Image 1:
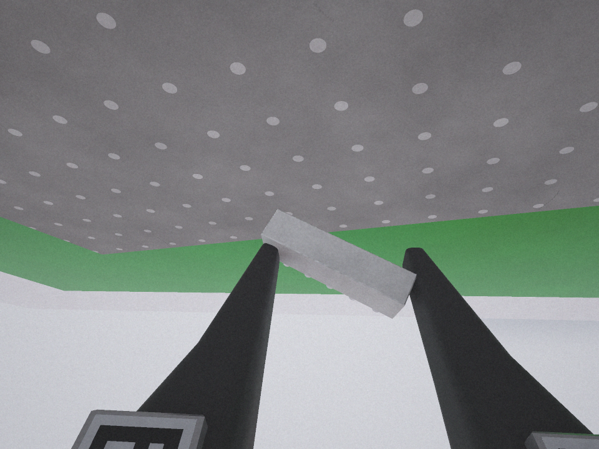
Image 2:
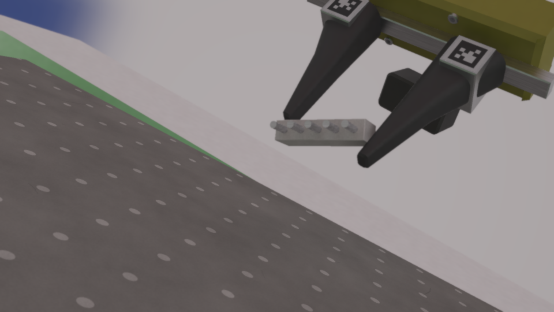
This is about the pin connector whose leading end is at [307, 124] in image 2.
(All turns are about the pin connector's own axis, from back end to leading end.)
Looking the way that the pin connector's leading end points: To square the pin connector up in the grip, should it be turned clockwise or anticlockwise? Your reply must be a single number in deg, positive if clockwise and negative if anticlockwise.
-26
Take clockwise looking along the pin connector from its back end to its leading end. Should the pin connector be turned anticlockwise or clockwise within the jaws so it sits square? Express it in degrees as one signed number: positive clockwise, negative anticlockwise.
-26
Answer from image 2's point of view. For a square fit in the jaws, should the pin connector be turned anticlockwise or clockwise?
Clockwise
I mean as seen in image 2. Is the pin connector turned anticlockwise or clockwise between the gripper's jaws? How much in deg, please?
Anticlockwise, 26°
